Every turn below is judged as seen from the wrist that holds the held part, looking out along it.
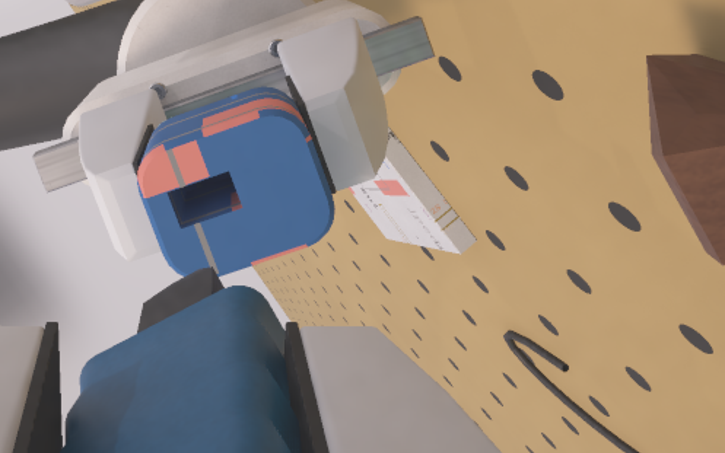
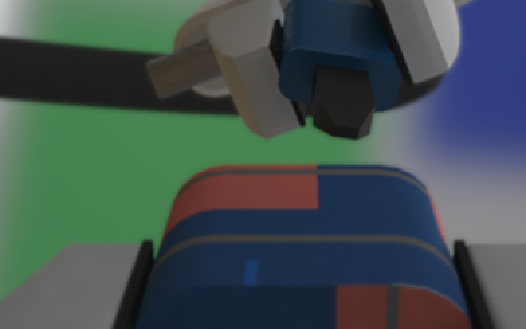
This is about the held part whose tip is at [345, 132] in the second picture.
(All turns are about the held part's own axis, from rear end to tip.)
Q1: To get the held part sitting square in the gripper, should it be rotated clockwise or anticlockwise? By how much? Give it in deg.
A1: Clockwise, 29.9 degrees

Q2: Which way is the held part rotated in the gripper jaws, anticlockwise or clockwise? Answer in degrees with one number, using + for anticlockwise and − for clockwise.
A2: 29.9
